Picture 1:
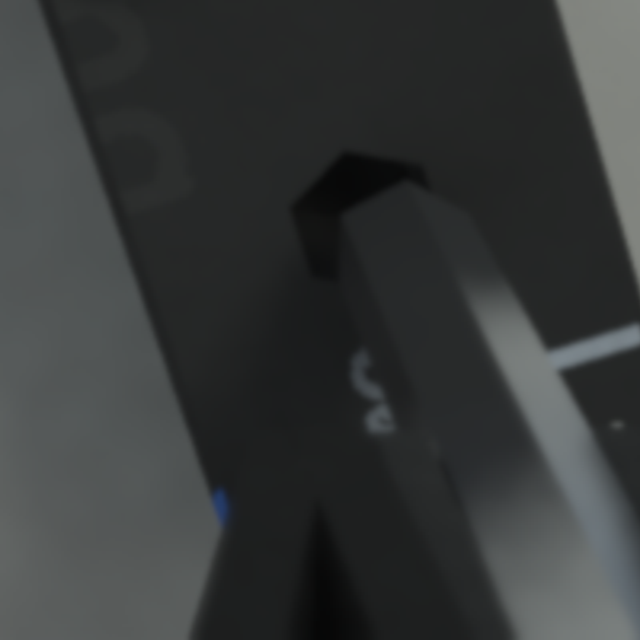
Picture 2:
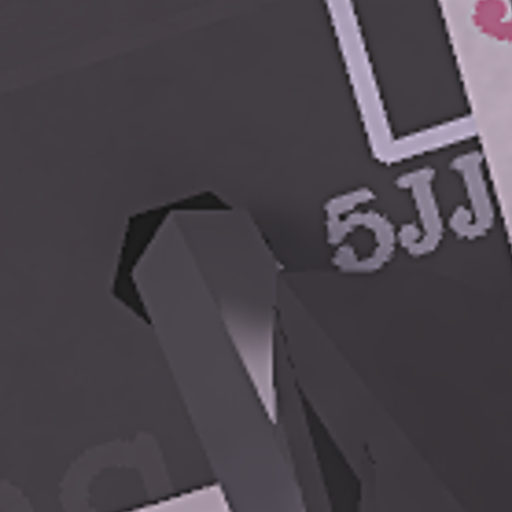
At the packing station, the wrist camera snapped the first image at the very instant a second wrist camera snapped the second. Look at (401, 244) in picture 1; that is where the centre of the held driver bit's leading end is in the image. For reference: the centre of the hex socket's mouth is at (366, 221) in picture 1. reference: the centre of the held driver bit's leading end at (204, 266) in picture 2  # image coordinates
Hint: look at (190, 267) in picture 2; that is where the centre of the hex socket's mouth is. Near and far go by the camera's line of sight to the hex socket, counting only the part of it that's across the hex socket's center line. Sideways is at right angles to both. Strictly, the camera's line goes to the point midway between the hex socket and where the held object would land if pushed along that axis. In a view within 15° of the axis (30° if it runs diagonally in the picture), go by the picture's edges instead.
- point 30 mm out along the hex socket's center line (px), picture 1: (549, 586)
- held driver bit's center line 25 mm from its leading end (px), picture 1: (545, 552)
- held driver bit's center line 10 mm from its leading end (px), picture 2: (258, 376)
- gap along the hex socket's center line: 2 mm
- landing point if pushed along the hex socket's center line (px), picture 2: (193, 244)
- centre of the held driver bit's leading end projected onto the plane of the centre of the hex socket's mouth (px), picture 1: (390, 223)
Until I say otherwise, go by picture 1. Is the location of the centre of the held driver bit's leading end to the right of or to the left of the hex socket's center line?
right
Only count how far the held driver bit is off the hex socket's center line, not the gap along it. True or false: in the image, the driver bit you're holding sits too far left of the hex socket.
False
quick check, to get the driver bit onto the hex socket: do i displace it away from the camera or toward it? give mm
toward the camera, 1 mm
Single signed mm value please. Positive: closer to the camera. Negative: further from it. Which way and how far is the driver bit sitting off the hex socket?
-1
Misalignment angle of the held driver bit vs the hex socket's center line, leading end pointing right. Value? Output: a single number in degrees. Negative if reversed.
1
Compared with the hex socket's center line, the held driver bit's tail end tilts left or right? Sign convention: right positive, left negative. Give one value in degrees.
-1
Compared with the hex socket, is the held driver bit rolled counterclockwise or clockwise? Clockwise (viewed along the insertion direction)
clockwise
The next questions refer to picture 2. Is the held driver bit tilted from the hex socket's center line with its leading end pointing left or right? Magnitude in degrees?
0°
